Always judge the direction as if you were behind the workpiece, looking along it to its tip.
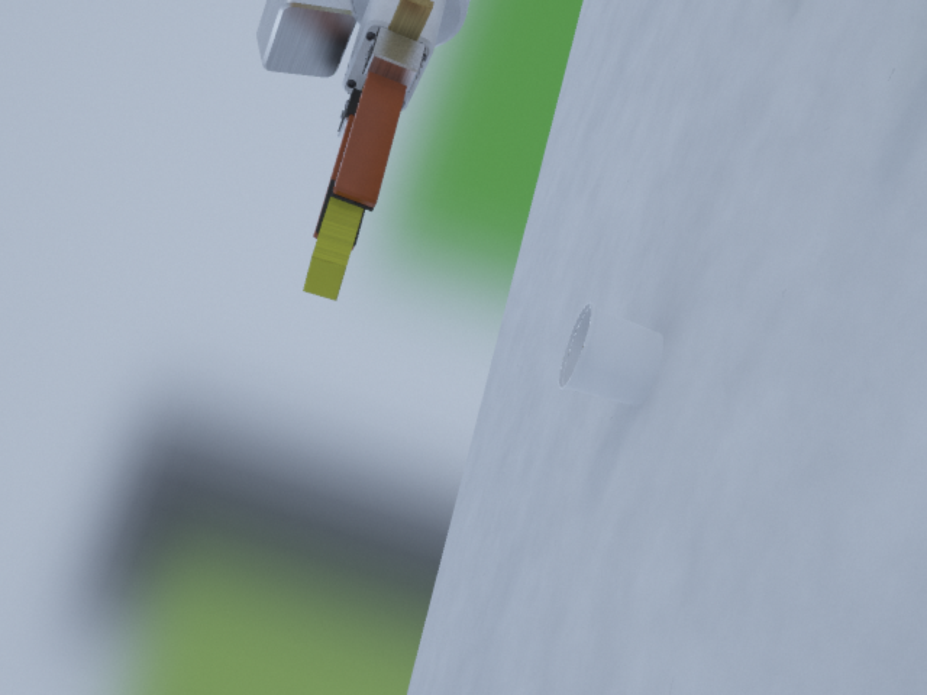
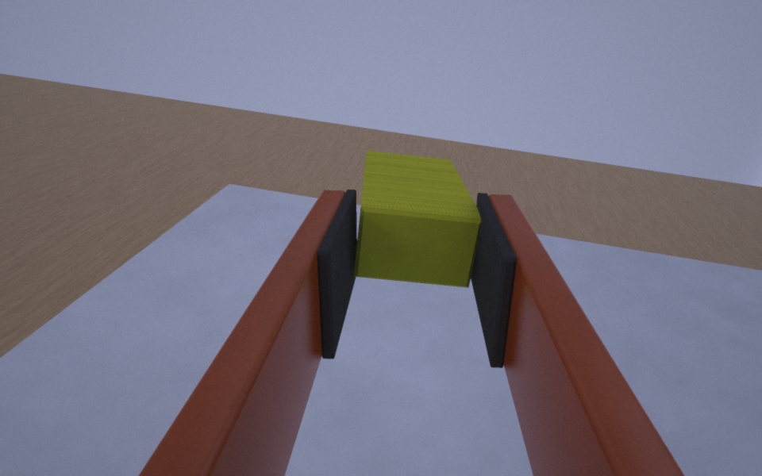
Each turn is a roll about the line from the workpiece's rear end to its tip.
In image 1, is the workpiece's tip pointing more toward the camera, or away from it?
toward
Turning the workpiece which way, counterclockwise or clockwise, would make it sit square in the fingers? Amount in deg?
counterclockwise, 6°
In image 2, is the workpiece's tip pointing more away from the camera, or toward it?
away
